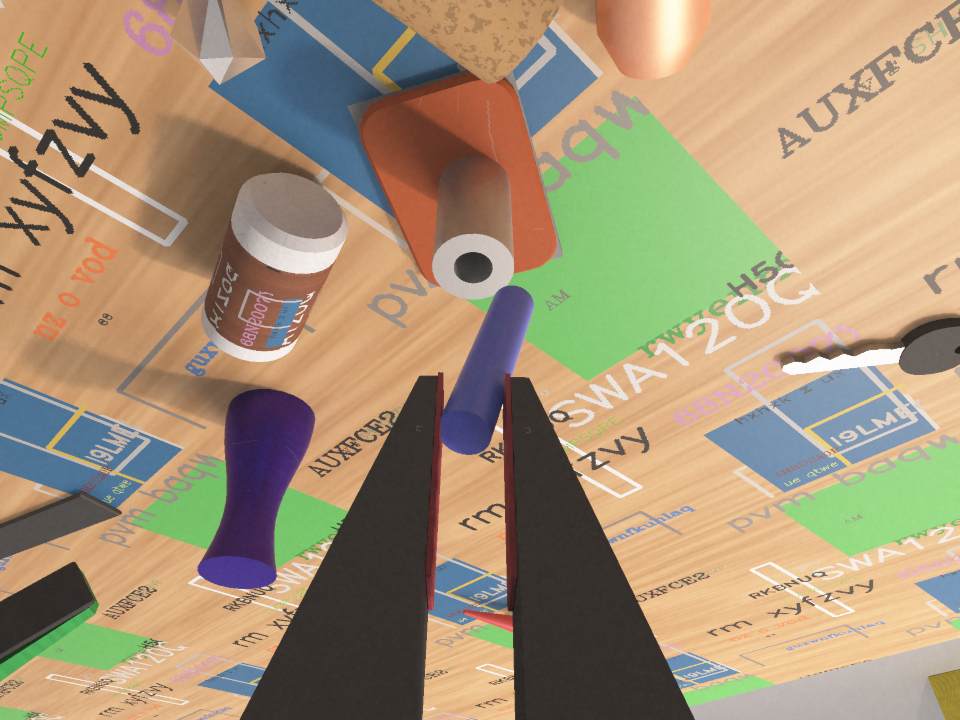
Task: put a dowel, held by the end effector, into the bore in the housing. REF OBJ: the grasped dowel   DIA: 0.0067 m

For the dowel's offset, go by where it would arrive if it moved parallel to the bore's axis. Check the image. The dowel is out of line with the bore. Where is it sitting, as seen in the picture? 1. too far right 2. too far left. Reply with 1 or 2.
1
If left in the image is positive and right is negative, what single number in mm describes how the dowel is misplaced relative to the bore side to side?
-6.9 mm
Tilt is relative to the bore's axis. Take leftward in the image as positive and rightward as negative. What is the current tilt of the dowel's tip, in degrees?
-12°
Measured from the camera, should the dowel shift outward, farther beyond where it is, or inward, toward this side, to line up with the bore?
Outward
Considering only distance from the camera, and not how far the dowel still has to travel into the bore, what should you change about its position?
Move it farther from the camera
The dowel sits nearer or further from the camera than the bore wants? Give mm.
Nearer, 8.5 mm.
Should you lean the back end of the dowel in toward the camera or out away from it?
away
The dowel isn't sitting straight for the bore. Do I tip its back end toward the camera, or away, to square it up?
Away
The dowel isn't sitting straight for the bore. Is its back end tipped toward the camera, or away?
Toward
